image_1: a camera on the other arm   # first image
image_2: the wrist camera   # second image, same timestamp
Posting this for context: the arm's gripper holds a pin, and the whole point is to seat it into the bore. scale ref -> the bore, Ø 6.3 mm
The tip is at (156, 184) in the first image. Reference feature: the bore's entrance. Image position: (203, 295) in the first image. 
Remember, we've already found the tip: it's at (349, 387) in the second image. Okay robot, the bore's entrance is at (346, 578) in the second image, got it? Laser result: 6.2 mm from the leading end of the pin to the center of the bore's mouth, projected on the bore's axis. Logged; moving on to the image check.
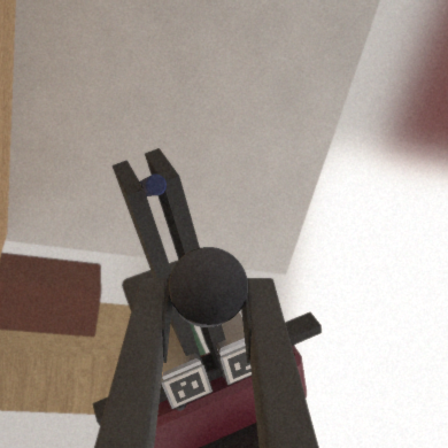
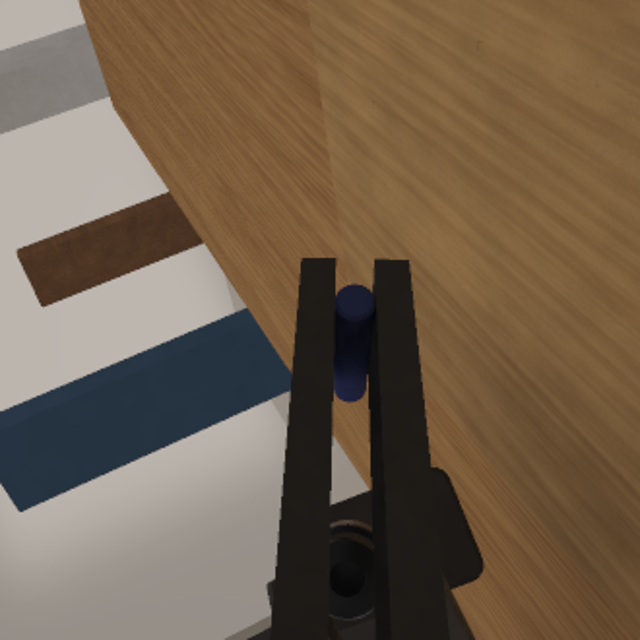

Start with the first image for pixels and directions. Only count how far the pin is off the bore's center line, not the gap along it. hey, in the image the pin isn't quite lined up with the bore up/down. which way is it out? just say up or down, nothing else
up
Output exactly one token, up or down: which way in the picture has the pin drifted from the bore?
up
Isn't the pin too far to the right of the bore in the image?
No
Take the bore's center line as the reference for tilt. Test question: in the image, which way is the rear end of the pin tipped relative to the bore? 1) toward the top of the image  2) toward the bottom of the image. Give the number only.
1
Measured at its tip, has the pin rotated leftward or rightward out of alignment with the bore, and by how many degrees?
Rightward, 8°
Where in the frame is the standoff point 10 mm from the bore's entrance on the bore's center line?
(202, 298)
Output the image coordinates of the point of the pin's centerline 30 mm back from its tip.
(147, 187)
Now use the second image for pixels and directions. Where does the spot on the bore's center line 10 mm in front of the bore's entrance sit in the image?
(345, 587)
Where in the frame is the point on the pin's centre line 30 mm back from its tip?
(354, 312)
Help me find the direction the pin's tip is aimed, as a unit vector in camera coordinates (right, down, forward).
[0.03, 0.44, 0.90]
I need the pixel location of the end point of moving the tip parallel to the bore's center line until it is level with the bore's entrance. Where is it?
(350, 390)
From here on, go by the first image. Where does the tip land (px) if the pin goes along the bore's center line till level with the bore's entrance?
(155, 178)
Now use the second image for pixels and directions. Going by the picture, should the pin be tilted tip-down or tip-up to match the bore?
tip-up
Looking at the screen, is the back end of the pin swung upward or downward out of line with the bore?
upward
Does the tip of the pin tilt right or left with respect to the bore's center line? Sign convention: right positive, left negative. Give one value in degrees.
-3
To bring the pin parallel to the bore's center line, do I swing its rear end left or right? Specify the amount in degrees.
left, 3 degrees
